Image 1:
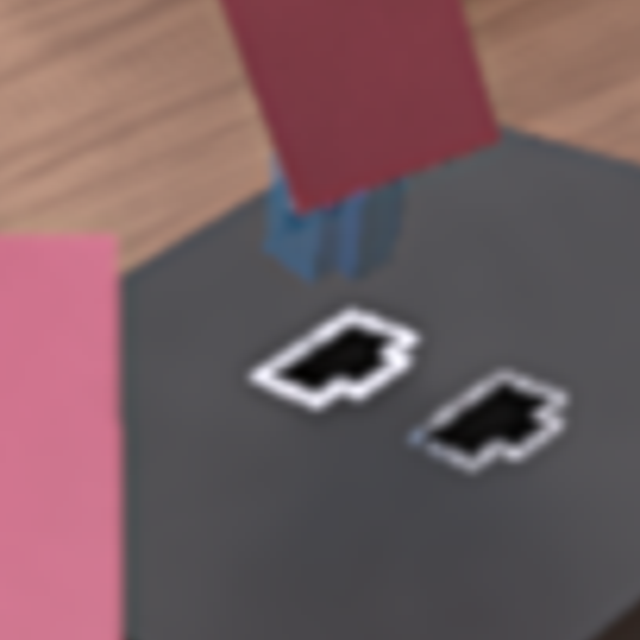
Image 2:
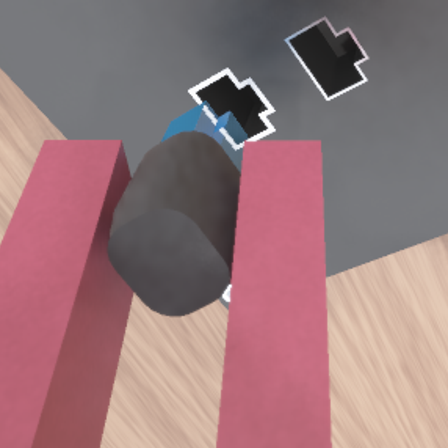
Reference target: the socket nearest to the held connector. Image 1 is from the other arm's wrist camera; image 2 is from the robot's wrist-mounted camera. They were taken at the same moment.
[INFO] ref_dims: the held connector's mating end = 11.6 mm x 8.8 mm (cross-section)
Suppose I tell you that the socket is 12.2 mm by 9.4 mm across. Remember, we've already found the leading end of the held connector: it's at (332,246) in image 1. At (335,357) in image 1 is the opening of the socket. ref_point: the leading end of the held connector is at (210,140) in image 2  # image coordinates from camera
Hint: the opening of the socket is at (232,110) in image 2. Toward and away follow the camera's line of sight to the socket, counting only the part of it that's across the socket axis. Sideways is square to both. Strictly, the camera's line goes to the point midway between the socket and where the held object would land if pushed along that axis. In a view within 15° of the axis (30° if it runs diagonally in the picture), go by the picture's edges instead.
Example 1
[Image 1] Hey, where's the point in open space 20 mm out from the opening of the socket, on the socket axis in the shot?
(304,174)
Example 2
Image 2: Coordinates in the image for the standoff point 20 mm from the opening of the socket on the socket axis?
(199,180)
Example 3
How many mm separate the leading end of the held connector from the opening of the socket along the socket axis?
12 mm
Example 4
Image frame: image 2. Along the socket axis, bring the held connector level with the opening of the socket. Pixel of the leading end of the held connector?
(228,102)
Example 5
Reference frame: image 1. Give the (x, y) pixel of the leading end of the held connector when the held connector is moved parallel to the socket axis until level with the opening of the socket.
(349,351)
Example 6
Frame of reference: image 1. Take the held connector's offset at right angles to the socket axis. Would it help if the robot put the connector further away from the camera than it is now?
No
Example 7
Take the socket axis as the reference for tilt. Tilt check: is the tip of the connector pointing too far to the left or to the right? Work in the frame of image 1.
left
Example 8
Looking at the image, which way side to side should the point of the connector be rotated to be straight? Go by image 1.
Right
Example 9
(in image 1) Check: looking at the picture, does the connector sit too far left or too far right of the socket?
Too far right
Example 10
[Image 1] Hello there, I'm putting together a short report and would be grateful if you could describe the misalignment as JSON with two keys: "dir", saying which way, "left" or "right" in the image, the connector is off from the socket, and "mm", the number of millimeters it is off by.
{"dir": "right", "mm": 1}
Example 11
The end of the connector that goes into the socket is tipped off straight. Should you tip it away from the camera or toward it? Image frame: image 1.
toward
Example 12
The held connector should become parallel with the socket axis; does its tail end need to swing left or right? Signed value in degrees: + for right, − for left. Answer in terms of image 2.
-3.4
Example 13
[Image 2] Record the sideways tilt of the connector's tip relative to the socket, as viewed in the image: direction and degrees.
Left, 3.4°
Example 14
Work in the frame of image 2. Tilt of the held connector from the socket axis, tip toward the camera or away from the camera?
away
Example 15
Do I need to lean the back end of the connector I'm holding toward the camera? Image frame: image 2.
No.
